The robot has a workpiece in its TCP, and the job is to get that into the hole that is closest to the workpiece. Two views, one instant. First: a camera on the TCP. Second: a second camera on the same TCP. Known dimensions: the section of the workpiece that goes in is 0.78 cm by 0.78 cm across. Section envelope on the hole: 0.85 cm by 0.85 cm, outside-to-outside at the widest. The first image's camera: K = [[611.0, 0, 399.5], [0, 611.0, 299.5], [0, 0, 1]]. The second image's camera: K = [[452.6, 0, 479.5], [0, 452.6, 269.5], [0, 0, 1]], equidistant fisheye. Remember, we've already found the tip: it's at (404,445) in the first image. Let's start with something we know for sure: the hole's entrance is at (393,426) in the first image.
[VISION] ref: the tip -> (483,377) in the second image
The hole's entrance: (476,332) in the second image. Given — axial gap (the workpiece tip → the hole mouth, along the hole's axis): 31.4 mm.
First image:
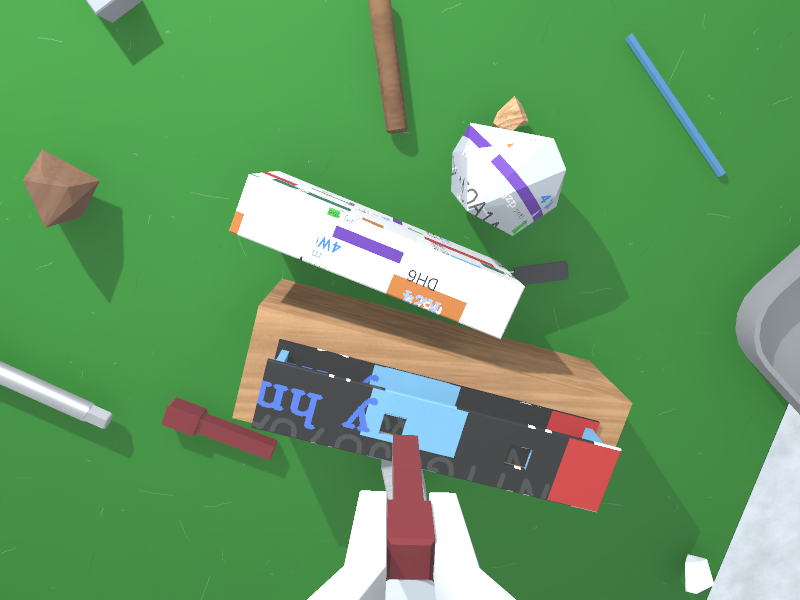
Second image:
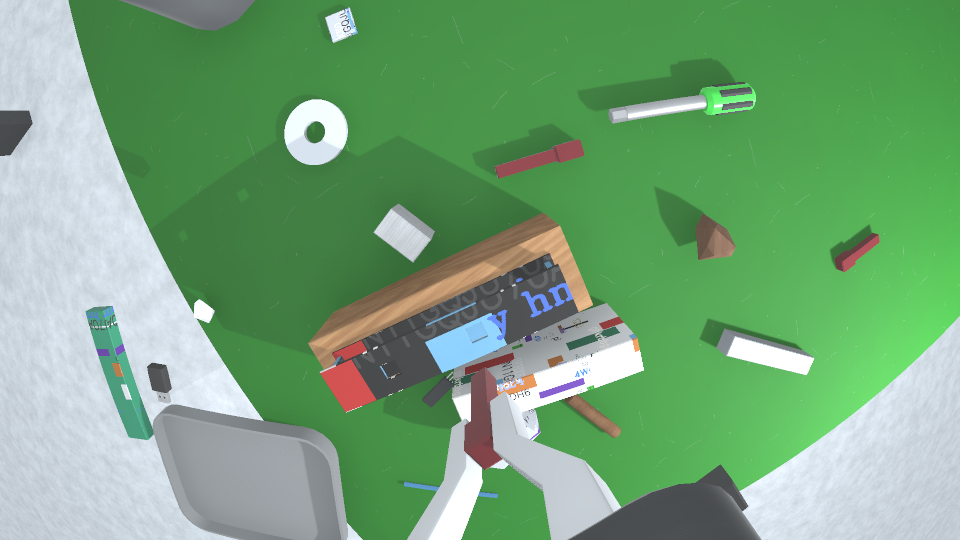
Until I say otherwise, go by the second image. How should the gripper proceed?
Roll the workpiece 13° clockwise, as seen from its tail end. Move the workpiece 2.1 mm left and 8.3 mm to the near side. Then push it straight in.
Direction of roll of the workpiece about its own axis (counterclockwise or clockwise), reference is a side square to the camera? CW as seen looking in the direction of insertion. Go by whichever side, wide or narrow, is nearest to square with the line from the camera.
counterclockwise
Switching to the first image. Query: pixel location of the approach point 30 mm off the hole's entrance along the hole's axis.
(393,466)
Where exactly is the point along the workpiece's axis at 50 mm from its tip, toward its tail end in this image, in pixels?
(409,545)
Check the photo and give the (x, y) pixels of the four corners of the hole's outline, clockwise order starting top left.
(384,412), (407,418), (401,439), (378,433)
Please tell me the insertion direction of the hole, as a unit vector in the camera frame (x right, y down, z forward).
[-0.02, -0.23, 0.97]
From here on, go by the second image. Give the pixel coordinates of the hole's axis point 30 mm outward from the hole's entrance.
(477,359)
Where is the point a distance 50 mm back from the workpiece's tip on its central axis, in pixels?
(487,444)
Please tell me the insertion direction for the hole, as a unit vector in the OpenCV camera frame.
[-0.02, -0.25, 0.97]
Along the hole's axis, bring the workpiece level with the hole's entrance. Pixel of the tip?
(481,348)
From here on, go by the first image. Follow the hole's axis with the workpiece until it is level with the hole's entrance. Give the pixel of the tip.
(402,406)
